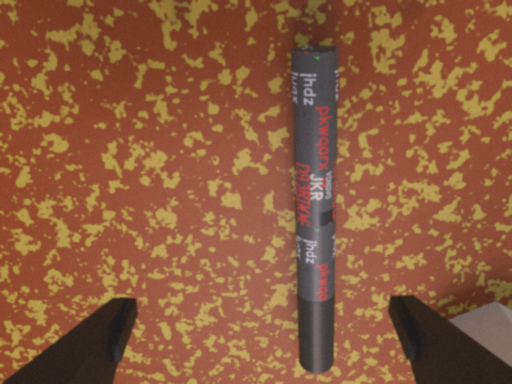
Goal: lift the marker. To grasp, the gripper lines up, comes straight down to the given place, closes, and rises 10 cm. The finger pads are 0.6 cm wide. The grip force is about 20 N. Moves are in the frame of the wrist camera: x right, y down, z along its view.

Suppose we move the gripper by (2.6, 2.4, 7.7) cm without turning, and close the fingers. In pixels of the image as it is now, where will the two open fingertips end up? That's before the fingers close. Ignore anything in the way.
(240, 315) and (394, 314)

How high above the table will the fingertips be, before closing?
0.8 cm

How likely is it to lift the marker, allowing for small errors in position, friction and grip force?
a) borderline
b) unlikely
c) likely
a

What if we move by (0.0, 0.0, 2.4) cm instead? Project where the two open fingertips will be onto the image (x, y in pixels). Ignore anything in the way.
(156, 286) and (366, 285)

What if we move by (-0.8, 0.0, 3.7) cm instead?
(142, 279) and (335, 277)
